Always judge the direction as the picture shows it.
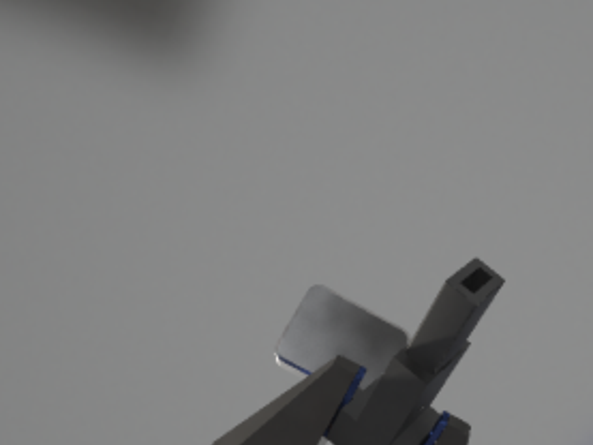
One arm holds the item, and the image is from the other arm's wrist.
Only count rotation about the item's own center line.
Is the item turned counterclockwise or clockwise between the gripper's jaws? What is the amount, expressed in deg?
Clockwise, 16°
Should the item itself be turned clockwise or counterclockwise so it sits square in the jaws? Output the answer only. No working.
Counterclockwise
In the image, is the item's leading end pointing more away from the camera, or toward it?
Toward
